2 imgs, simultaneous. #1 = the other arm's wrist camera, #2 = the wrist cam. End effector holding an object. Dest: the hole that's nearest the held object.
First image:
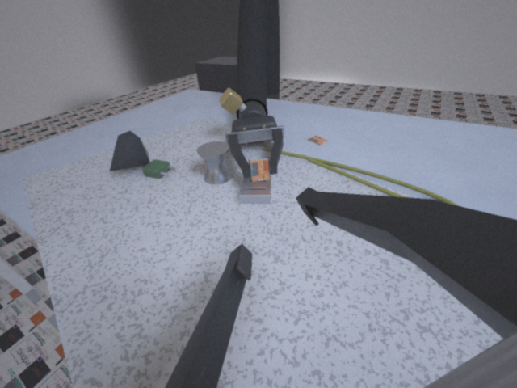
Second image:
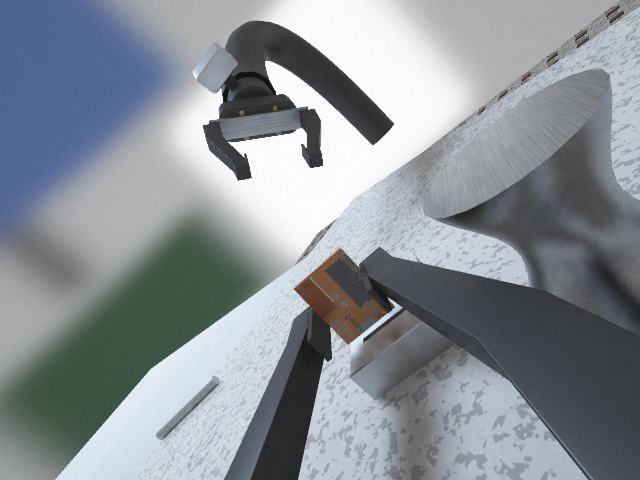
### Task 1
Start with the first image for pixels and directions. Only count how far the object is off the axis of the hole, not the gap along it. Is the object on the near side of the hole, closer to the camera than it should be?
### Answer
Yes

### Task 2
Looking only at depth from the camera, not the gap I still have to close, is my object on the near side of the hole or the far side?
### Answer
It's on the near side.
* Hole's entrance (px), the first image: (257, 181)

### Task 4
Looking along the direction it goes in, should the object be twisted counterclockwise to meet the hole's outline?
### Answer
No.

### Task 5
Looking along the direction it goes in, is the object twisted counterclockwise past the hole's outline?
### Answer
Yes.
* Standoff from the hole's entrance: 2 mm

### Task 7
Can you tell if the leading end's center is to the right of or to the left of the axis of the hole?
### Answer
Right

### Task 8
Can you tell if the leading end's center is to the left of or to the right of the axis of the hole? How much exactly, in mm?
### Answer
Right, 6 mm
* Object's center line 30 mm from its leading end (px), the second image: (319, 271)
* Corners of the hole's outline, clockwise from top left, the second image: (363, 338), (410, 301), (411, 304), (363, 342)
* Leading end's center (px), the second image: (371, 325)

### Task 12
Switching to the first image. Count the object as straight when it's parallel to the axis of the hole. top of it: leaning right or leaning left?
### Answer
left

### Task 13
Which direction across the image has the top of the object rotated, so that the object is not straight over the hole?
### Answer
Left
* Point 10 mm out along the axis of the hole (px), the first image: (256, 174)
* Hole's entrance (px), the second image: (386, 322)
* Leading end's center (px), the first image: (261, 180)
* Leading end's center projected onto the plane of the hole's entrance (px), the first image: (261, 181)
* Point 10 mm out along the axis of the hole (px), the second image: (368, 305)
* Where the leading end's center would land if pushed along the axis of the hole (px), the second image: (375, 328)
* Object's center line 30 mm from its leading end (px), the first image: (258, 161)

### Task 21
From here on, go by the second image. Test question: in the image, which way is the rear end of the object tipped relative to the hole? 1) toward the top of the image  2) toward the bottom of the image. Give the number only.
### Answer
1

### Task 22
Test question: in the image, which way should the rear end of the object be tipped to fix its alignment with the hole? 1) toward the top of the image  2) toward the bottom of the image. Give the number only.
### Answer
2
